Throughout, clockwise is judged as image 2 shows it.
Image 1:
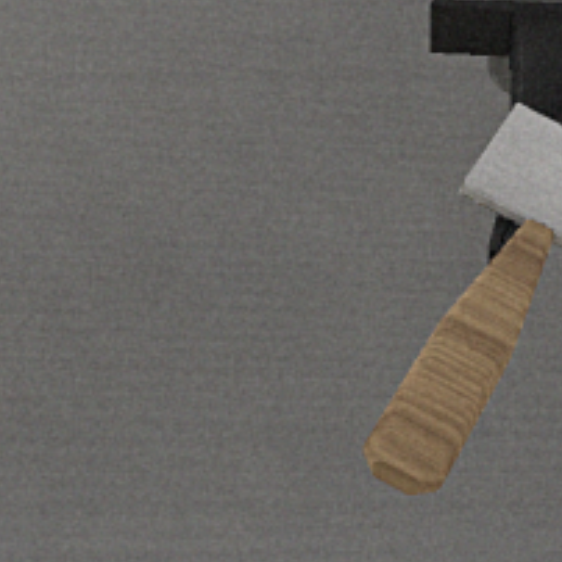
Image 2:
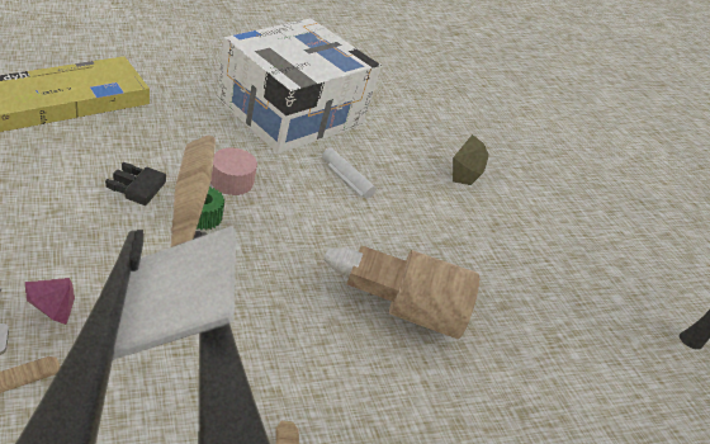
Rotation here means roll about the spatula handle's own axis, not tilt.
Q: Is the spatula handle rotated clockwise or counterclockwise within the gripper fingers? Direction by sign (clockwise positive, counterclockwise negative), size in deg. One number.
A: -24
